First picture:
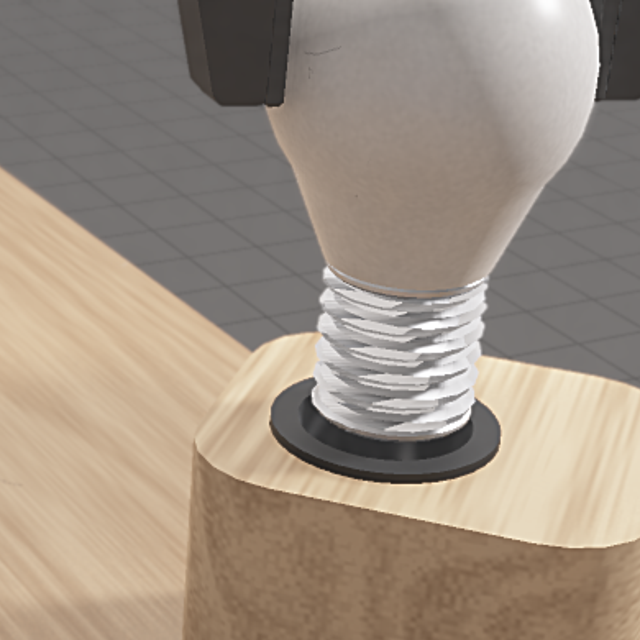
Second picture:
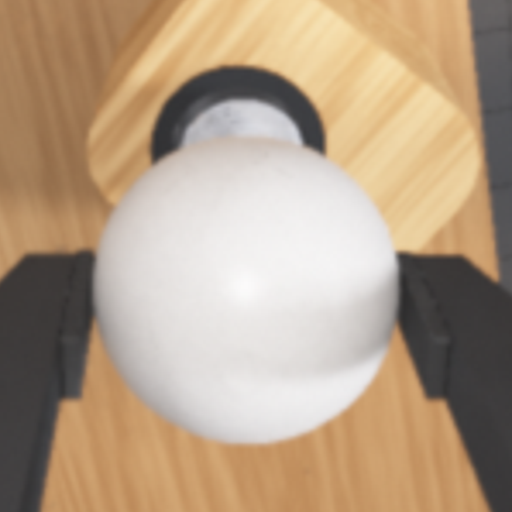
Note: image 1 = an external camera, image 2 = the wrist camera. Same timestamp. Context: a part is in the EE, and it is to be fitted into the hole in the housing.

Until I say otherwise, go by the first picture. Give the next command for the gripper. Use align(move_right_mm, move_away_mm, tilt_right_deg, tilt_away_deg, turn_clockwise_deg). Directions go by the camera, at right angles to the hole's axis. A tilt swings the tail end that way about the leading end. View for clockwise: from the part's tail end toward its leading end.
align(-0.5, -0.3, 0, 0, 0)
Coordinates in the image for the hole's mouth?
[385, 419]
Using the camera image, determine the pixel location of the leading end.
[391, 408]
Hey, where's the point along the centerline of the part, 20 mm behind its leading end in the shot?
[410, 229]
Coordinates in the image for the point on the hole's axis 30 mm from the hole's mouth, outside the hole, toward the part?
[415, 145]
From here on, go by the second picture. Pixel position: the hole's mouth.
[238, 152]
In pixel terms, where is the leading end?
[242, 155]
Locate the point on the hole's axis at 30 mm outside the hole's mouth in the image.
[240, 252]
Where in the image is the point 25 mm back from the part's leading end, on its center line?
[244, 237]
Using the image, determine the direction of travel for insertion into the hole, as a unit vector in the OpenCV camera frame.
[0.03, -0.38, 0.92]
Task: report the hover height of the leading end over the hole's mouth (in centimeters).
0.13
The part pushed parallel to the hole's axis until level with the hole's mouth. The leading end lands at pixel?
[242, 151]
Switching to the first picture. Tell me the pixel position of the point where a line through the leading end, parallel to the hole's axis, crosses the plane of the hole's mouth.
[390, 418]
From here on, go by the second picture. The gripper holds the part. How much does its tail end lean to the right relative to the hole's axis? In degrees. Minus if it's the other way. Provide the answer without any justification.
0
